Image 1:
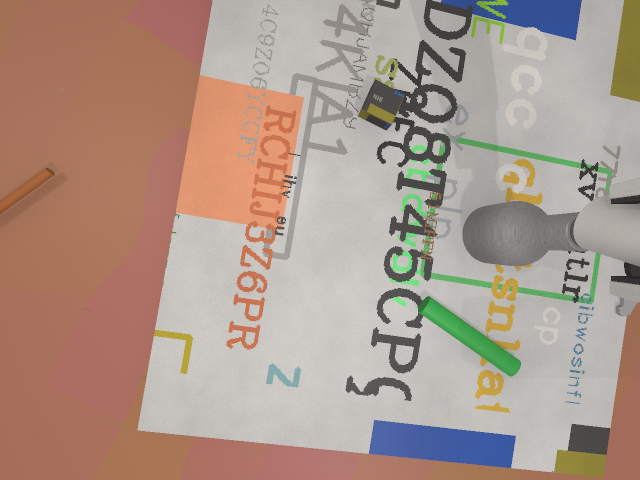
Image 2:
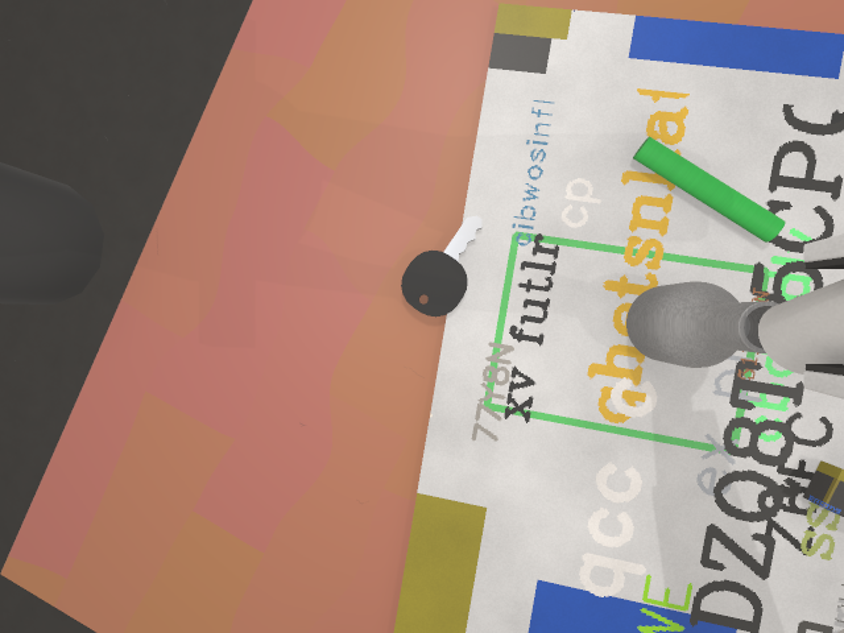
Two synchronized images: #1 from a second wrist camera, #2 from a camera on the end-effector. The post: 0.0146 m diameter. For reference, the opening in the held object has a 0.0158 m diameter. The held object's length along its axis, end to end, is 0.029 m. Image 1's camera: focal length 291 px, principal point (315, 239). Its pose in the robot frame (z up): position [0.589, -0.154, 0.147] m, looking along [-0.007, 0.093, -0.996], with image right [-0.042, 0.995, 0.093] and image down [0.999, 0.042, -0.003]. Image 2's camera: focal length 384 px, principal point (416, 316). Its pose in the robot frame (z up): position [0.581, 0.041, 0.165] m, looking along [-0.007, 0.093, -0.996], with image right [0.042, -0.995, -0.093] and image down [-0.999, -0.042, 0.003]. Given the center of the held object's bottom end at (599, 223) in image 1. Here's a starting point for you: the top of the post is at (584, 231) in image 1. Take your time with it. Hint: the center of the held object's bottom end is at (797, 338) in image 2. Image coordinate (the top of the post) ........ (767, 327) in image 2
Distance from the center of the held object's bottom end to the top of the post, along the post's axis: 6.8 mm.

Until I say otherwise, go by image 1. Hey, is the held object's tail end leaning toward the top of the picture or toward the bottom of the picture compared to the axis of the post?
down
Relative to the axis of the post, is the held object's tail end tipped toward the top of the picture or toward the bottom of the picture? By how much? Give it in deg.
down, 17 degrees
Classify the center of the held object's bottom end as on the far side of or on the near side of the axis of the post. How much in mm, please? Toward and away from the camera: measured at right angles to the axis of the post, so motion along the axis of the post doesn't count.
near side, 2.1 mm
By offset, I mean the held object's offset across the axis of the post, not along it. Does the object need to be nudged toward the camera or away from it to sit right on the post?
Away from it
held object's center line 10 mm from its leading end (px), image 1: (632, 230)
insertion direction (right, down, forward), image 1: [-0.09, 0.00, 1.00]
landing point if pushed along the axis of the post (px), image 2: (775, 336)
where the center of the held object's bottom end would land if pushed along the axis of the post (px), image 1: (579, 224)
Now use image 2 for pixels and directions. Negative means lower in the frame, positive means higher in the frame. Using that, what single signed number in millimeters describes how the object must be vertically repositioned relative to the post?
+2.4 mm
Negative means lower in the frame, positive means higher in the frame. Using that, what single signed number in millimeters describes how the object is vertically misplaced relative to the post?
-2.4 mm
